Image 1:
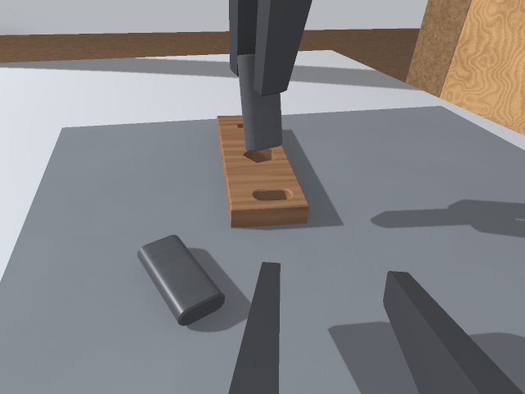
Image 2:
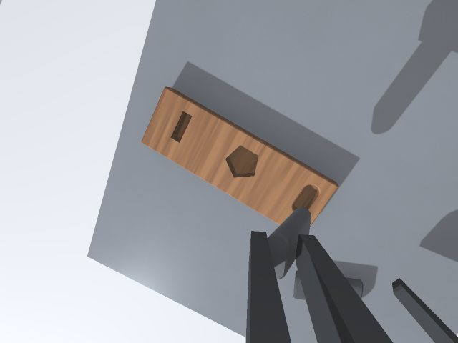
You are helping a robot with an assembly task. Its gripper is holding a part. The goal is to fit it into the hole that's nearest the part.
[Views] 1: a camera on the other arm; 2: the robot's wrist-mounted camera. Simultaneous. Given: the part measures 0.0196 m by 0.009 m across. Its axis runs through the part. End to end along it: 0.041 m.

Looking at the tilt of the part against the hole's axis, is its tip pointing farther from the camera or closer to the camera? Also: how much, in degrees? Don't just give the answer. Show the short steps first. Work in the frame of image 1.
If it were straight, the part would be seen about 64° from end-on
It's seen about 77° from end-on
Its rear end leans 77 - 64 = 13° farther from the camera, so its tip points closer to the camera
=> 13° closer
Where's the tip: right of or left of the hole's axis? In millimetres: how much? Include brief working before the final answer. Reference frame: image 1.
Tip at (264, 147), hole at (272, 194)
Gap along the axis ≈ 26.9 mm
Pushed straight in, it lands at (261, 194)
Its miss has a component of 11.4 px left
Scale that way ≈ 1.94 px/mm
Offset = 11.4 / 1.94 = 5.9 mm
=> 5.9 mm left
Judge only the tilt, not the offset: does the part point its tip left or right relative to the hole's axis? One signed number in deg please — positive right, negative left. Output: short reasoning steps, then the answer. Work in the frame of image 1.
Tip at (264, 147)
20 mm back along its center line: (261, 104)
If it were straight, that would be at (266, 106)
The difference has a component of 6.0 px left
At about 2.24 px/mm, that's 6.0 / 2.24 = 2.7 mm
Its rear end leans asin(2.7 / 20) = 8° that way, so its tip points right
=> +8
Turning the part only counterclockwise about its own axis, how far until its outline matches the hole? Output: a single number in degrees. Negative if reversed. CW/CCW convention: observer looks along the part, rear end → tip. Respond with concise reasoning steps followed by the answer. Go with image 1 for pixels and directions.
Across its tip, its midline runs from (248, 150) to (279, 144)
Matched to the hole, that would run from (245, 149) to (282, 145)
So it's rolled about 25° counterclockwise
=> -25
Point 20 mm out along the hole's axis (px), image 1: (275, 160)
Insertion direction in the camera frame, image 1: [-0.05, 0.83, 0.56]
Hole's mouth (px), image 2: (305, 199)
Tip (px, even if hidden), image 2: (301, 225)
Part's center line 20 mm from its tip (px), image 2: (290, 238)
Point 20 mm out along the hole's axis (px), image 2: (307, 211)
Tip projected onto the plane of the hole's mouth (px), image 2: (300, 207)
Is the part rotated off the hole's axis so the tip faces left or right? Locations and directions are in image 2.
Right
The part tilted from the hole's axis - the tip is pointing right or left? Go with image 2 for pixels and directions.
Right
